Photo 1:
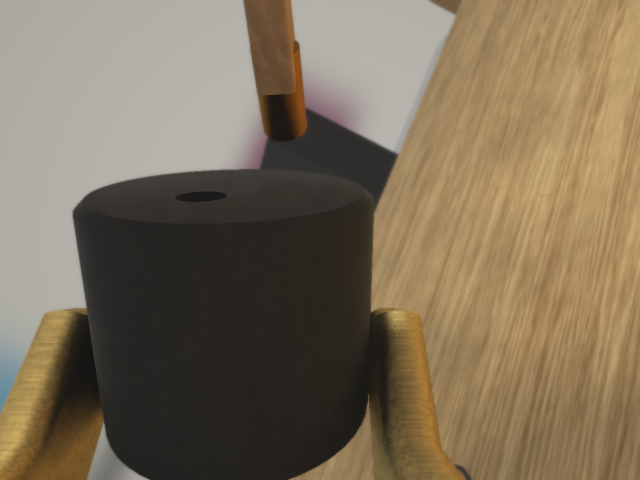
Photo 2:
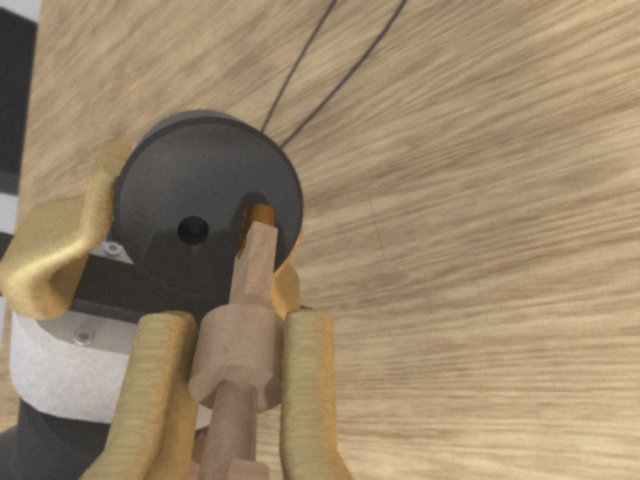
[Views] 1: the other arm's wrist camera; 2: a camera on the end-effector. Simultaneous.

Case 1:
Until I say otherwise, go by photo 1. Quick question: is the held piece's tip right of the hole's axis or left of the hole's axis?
right

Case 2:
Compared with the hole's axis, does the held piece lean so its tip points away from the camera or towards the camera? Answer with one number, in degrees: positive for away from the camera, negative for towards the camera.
29

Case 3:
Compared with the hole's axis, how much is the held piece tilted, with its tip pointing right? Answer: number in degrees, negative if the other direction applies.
8

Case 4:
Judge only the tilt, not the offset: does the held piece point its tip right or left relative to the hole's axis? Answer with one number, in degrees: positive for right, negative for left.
8

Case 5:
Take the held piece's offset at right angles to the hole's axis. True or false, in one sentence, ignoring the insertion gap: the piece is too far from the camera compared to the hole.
True, it is too far from the camera.
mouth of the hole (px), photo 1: (201, 196)
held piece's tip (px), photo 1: (285, 129)
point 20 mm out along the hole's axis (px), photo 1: (187, 9)
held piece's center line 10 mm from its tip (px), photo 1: (275, 54)
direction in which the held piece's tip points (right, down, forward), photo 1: [0.06, 0.69, 0.72]
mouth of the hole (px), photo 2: (193, 231)
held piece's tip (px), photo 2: (259, 214)
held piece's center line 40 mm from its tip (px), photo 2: (233, 428)
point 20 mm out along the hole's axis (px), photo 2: (197, 267)
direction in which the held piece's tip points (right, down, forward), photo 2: [-0.01, -0.69, 0.73]
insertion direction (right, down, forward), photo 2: [-0.27, -0.30, 0.92]
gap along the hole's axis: 7.1 mm
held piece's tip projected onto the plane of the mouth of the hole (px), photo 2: (253, 205)
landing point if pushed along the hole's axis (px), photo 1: (286, 183)
